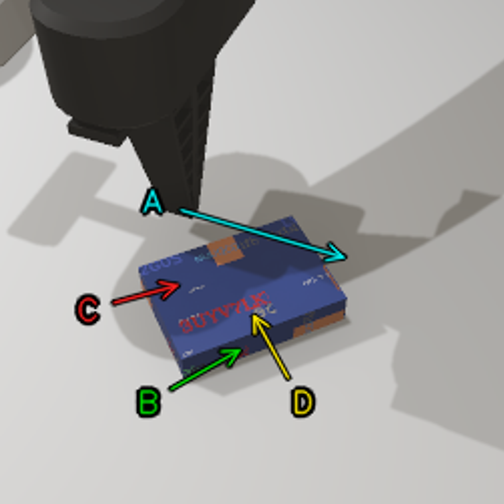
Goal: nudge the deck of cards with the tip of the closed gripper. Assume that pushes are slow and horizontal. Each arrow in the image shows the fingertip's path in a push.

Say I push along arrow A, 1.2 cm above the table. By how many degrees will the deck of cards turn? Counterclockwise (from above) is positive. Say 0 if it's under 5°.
-31

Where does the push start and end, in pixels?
From [180, 210] to [343, 257]
